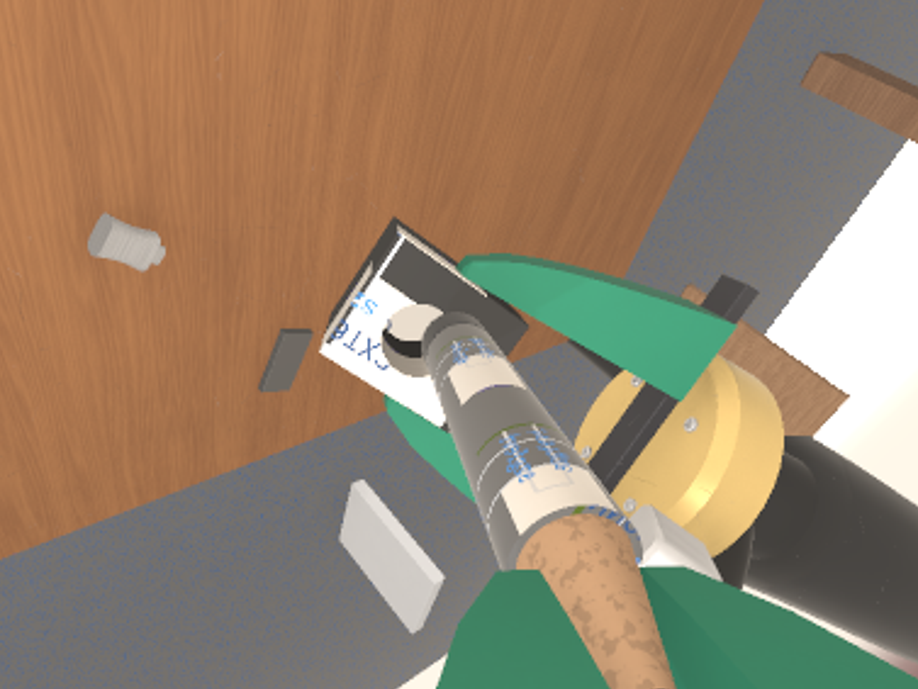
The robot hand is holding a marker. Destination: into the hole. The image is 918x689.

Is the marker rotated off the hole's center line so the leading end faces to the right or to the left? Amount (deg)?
left, 2°

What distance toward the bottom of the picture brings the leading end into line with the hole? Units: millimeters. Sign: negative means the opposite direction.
2
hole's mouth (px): (418, 341)
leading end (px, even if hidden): (453, 344)
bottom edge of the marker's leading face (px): (453, 372)
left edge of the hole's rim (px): (381, 342)
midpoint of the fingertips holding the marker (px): (583, 592)
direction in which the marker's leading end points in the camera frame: [-0.12, -0.40, 0.91]

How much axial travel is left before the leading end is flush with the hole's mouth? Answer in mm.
Unclear from nearly end-on: roughly 5 to 26 mm. A side view would help.
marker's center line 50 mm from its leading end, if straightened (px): (479, 406)
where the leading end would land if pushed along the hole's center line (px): (449, 333)
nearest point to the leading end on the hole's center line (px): (421, 352)
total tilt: 2°
